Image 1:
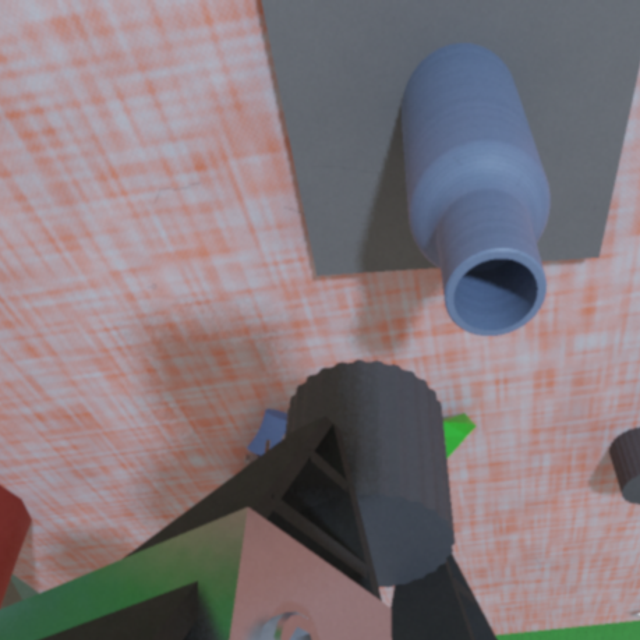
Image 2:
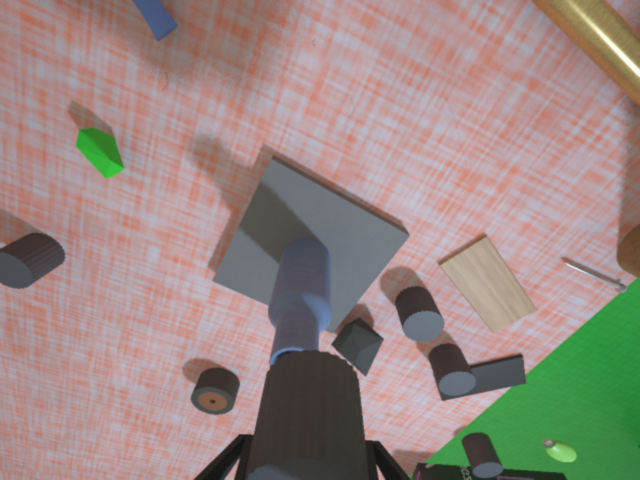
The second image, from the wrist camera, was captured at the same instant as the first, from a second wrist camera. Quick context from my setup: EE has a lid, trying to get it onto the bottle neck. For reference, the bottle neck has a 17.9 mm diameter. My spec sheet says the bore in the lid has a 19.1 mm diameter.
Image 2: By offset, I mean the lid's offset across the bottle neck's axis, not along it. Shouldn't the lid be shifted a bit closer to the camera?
No
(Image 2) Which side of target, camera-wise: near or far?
Near.
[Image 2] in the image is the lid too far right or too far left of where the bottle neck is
too far right
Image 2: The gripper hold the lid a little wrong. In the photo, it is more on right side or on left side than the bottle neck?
Right side
